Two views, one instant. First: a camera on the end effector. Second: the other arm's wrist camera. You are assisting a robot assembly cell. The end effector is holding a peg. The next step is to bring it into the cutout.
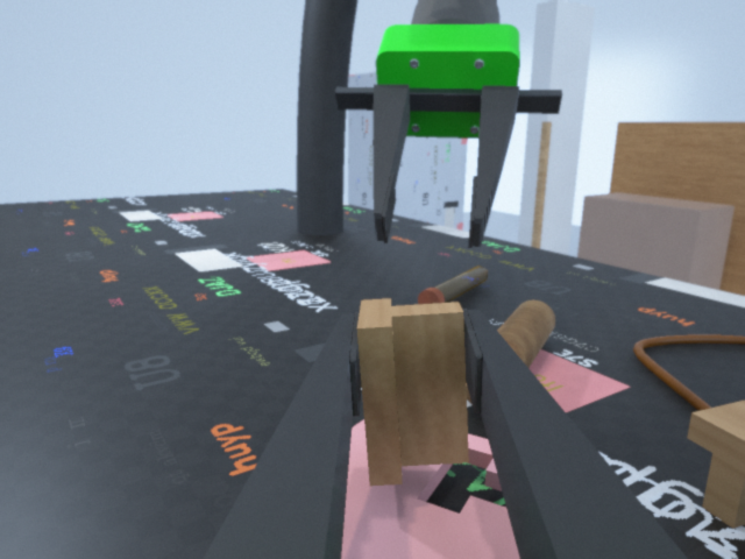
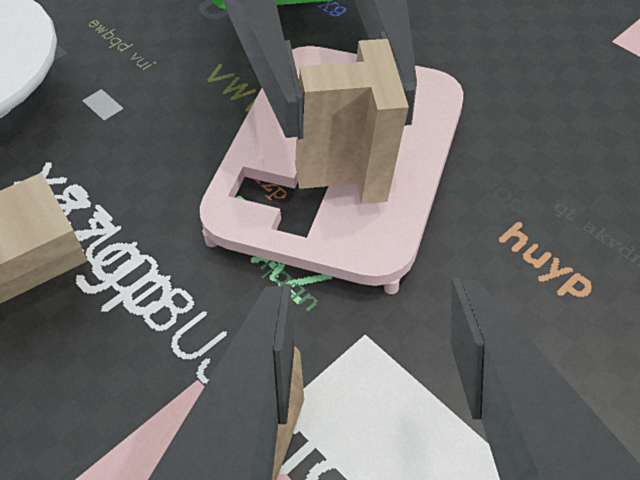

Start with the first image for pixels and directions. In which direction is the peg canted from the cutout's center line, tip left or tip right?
right
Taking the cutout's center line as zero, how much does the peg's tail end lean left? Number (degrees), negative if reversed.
5.1
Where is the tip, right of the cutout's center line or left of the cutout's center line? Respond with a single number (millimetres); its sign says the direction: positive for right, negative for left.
-21.7
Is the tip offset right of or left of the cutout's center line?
left
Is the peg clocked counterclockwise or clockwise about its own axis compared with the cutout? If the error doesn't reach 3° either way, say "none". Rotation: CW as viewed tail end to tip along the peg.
counterclockwise
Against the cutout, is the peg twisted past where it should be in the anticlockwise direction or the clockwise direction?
anticlockwise
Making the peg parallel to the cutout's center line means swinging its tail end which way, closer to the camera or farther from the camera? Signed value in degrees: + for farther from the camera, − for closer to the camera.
-1.9
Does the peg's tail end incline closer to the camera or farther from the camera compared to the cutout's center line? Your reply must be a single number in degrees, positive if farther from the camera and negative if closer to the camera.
1.9
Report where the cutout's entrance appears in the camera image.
[489, 485]
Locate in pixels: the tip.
[418, 455]
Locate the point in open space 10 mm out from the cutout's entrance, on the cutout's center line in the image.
[491, 456]
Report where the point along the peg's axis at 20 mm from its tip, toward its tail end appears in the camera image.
[414, 395]
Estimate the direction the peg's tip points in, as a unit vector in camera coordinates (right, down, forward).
[0.07, 0.97, 0.22]
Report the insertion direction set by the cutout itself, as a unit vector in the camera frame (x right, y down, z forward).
[-0.01, 0.96, 0.26]
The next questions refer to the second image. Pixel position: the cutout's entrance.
[278, 191]
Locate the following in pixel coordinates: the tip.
[338, 172]
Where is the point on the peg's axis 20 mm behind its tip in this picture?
[343, 134]
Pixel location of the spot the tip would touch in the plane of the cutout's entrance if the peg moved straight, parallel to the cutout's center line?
[338, 187]
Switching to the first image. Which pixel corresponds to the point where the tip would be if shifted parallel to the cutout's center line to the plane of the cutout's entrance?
[417, 479]
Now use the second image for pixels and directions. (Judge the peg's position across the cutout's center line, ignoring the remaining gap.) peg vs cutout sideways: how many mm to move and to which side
21.7 mm, left
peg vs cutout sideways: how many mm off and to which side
21.7 mm, right
